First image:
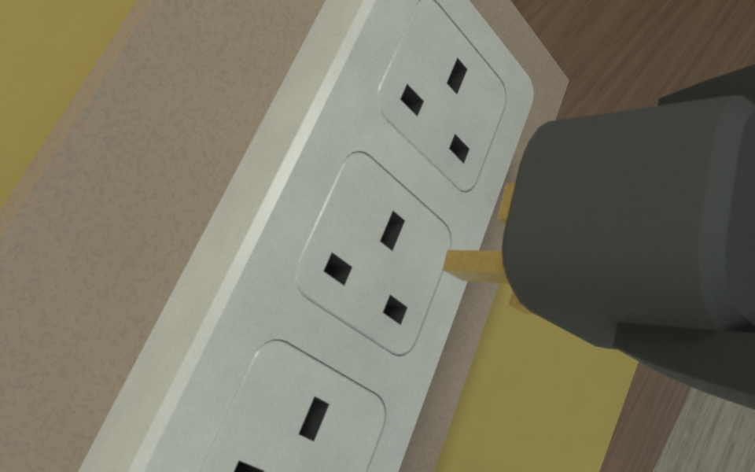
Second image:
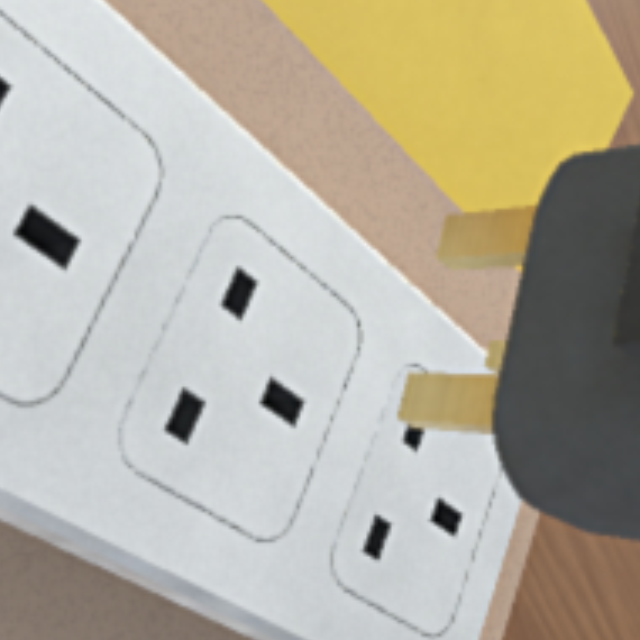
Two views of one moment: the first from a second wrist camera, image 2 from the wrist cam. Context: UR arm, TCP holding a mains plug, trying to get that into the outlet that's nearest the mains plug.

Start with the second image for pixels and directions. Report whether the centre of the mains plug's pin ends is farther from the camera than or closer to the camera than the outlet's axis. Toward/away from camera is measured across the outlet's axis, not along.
Farther
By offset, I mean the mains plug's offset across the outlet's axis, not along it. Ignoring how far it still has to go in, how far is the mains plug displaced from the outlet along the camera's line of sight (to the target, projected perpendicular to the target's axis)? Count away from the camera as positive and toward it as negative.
+4.2 mm
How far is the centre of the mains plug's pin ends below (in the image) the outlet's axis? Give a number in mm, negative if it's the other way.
-6.4
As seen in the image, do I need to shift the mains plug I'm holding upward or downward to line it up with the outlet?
downward
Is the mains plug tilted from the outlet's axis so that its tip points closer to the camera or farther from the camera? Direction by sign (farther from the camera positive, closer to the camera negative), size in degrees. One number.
0
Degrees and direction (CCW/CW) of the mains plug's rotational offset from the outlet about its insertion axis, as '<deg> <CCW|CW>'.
9 CCW
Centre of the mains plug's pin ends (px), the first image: x=497, y=239
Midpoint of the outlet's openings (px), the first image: x=381, y=256
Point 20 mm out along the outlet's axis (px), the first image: x=441, y=258
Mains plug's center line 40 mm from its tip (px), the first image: x=699, y=240
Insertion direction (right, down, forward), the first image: [-0.69, 0.00, 0.73]
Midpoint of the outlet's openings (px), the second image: x=252, y=381
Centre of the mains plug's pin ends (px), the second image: x=469, y=344
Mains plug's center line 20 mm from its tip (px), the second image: x=601, y=345
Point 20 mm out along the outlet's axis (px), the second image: x=340, y=385
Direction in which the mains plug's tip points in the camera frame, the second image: [-0.69, 0.00, 0.72]
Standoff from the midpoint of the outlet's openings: 40.5 mm
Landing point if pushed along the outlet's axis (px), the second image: x=273, y=343
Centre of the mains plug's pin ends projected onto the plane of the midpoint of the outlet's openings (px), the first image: x=363, y=238
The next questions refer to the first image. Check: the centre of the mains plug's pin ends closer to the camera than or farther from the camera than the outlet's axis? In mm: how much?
Closer, 6.3 mm
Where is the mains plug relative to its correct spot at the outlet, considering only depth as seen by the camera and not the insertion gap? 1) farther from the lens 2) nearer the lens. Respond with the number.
2
